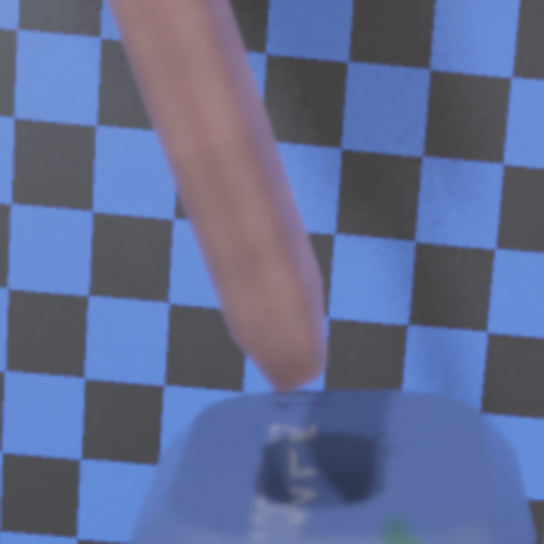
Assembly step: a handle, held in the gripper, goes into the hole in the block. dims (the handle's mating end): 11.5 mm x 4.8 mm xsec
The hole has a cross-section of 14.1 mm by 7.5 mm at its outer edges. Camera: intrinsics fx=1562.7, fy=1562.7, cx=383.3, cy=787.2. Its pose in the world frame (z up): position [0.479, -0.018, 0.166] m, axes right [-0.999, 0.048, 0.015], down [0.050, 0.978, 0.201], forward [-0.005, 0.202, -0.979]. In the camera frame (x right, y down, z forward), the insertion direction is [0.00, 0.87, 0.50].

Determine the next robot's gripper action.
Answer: Tilt the handle's tail end 18 degrees right, pivoting on its leading end. Twist it 2 degrees counterclockwise, as seen from its tail end. Move the handle 1.1 mm right and 1.3 mm toward the camera. Then push it straight in.
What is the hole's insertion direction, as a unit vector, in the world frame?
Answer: [0.04, 0.95, -0.31]
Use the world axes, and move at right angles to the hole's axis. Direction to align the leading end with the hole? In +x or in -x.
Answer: -x
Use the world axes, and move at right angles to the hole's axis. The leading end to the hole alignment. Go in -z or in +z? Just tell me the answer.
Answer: +z
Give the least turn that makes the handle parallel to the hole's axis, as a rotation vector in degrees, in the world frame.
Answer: [-1, -6, -17]
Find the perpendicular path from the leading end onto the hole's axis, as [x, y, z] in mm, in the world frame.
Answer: [-1.1, 0.4, 1.2]
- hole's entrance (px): [321, 467]
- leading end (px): [301, 371]
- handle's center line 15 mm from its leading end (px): [206, 103]
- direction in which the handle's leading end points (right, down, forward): [0.31, 0.83, 0.47]
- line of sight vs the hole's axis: 72 degrees
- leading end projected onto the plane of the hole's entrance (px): [303, 460]
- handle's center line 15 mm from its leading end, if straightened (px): [293, 88]
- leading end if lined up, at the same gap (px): [319, 377]
